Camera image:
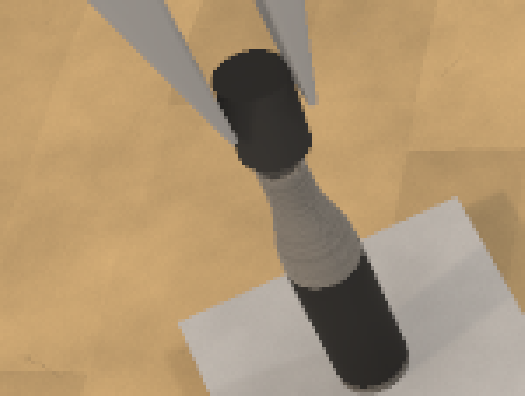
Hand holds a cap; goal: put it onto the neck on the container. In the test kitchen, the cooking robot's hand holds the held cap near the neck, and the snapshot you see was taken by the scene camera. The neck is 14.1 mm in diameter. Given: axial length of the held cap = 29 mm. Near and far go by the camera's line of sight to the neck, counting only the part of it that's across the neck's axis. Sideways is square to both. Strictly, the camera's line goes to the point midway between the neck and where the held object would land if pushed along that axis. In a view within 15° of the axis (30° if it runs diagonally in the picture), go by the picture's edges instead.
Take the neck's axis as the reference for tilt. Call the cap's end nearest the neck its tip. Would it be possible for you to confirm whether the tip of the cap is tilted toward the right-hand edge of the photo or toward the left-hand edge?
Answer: It is tilted toward the left-hand edge.
